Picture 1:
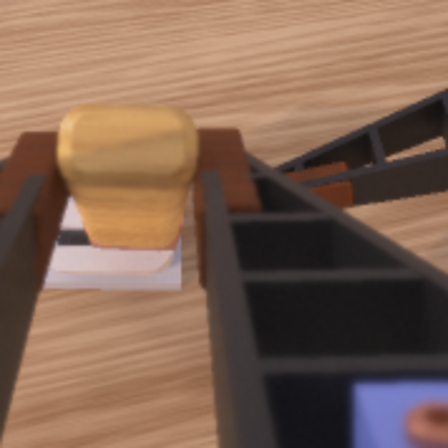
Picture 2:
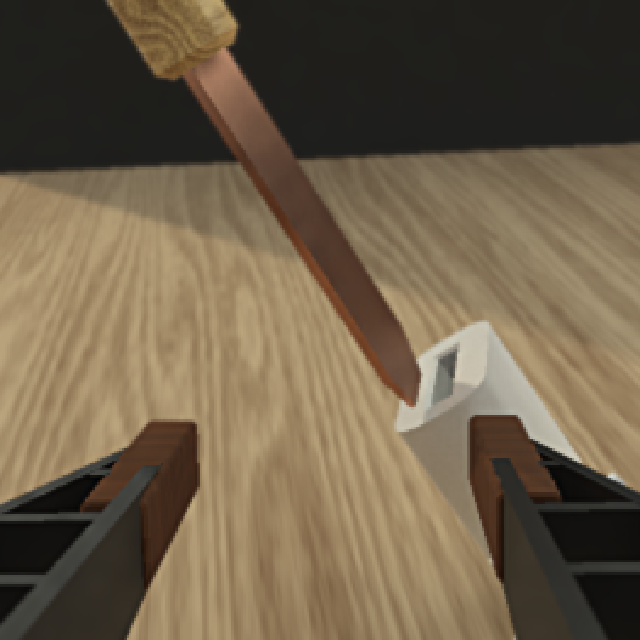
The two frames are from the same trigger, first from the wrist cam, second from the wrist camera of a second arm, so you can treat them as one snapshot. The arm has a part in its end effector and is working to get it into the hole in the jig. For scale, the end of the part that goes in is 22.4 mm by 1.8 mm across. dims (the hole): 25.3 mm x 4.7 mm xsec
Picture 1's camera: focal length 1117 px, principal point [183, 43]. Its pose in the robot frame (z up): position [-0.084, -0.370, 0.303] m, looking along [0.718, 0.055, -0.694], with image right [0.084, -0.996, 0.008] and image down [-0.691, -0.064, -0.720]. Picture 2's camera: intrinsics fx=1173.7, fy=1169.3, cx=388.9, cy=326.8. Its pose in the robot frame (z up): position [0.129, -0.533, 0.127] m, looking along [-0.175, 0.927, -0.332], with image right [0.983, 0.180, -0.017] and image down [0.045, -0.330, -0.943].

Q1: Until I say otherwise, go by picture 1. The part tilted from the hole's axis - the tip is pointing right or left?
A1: left
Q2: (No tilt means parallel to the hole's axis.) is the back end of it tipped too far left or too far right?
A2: right
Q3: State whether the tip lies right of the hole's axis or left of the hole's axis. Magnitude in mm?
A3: right, 8.9 mm
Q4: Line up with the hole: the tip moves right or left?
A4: left
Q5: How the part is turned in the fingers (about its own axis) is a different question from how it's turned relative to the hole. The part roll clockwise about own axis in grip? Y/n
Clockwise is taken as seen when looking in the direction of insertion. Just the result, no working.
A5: yes
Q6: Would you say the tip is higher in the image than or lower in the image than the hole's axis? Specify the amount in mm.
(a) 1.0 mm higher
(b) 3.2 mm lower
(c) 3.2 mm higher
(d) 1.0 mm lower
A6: b
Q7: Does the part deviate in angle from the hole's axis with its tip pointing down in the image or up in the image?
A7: down
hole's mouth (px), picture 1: [103, 237]
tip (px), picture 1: [134, 248]
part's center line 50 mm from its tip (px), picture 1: [133, 227]
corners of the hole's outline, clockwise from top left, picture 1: [58, 228], [148, 229], [148, 246], [57, 245]
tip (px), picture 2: [416, 390]
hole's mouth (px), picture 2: [442, 374]
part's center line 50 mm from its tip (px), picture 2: [262, 150]
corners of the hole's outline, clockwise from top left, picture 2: [436, 356], [456, 344], [449, 395], [426, 407]
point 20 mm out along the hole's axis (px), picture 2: [381, 287]
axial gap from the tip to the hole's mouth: 2.5 mm
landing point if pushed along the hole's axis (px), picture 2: [424, 401]
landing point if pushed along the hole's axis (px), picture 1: [135, 249]
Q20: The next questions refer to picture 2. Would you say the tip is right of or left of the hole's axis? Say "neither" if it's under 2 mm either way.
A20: left
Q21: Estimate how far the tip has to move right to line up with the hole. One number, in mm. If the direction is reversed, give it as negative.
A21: +5.4
